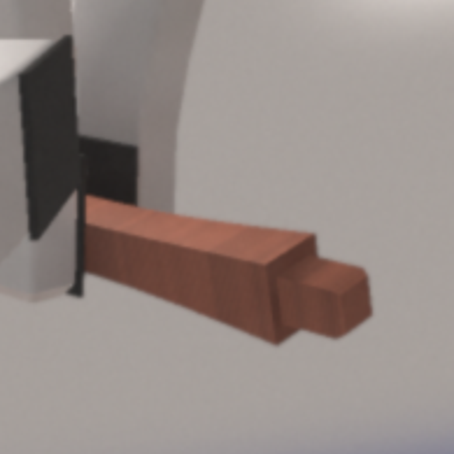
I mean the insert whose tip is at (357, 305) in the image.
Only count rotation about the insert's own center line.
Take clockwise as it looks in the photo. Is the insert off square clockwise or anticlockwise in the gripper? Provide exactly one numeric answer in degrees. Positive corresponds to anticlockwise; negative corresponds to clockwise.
14

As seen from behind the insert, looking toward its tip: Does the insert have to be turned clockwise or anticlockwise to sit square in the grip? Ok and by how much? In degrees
anticlockwise, 14 degrees
